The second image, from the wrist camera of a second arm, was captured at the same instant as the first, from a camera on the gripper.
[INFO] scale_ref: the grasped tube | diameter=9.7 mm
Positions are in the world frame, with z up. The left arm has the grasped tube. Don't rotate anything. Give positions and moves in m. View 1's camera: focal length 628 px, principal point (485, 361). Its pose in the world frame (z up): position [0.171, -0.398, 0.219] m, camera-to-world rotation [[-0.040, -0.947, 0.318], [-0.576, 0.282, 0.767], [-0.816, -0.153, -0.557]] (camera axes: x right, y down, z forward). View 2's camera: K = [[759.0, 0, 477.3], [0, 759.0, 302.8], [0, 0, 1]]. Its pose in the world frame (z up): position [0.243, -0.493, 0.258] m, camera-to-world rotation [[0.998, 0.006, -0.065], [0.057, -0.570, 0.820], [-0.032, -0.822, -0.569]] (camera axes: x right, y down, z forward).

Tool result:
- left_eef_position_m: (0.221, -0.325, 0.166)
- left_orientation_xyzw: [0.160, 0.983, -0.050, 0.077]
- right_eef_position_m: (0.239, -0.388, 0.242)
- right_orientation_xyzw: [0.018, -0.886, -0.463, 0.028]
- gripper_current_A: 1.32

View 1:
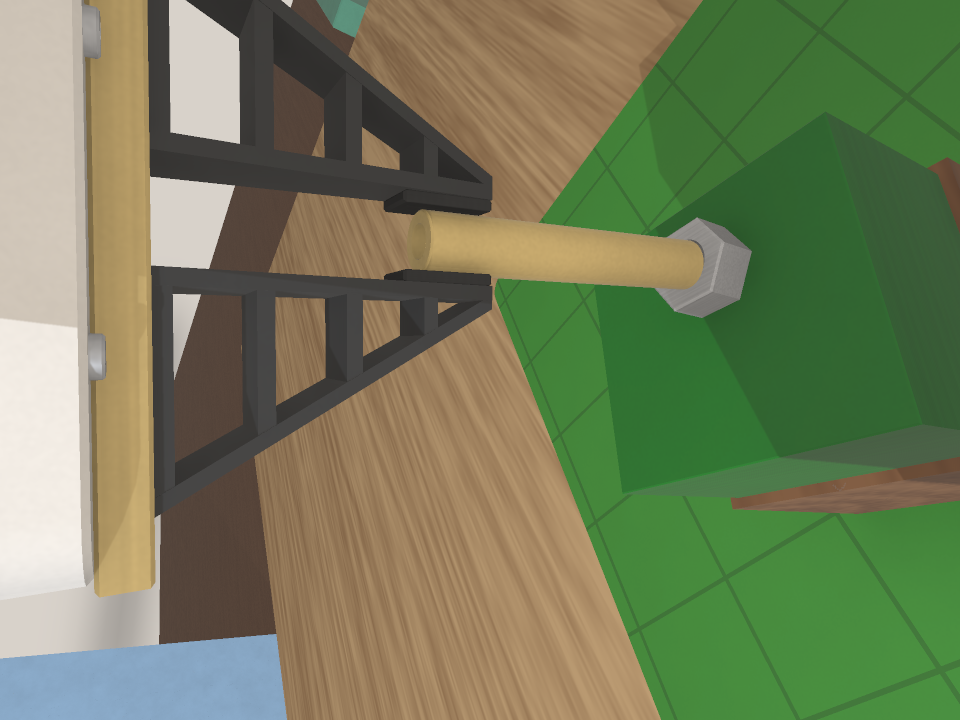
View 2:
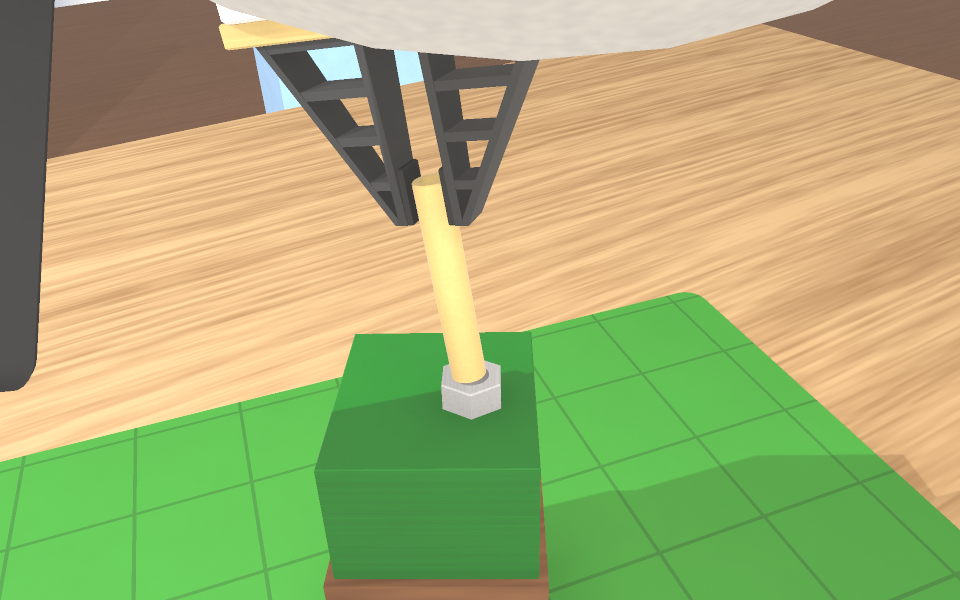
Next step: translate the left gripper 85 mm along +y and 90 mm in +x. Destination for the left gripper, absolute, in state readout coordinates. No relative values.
(0.311, -0.240, 0.166)

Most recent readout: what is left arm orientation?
[0.160, 0.983, -0.050, 0.077]

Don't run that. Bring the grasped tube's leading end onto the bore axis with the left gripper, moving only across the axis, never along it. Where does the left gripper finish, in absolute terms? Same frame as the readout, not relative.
(0.222, -0.324, 0.166)
